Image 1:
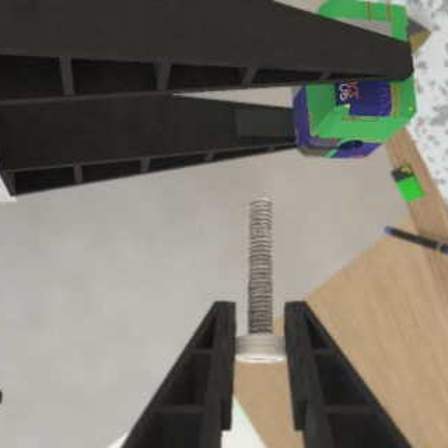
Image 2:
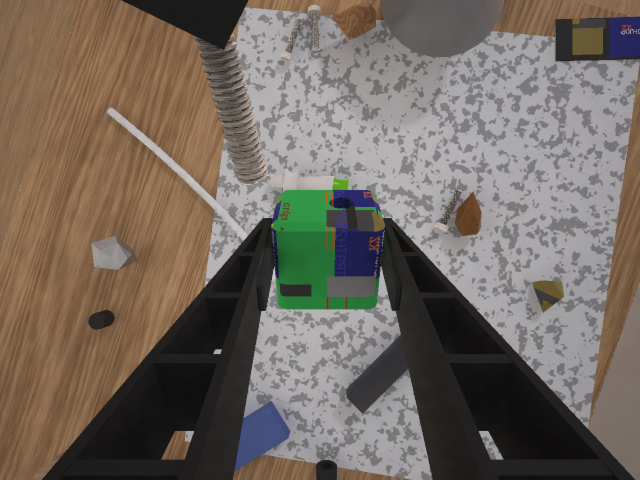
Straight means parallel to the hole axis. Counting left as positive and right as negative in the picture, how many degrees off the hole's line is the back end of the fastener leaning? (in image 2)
7.8°
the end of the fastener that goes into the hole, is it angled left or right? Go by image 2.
right
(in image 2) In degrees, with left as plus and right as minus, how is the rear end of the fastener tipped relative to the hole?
+7.8°
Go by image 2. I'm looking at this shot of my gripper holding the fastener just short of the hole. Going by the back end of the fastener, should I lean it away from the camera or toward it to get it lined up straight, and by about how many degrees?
Away from the camera, 7.2°
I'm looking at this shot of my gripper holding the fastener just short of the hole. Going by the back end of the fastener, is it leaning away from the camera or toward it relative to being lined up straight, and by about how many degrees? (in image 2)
Toward the camera, 7.2°
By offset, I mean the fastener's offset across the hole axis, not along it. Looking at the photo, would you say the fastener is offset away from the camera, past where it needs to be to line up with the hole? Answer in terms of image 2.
No
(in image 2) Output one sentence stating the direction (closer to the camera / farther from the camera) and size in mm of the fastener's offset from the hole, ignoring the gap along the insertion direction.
The fastener is 34.5 mm closer to the camera.
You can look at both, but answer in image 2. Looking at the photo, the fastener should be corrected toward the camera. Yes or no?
No
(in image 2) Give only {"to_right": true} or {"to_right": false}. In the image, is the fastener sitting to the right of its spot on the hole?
{"to_right": false}
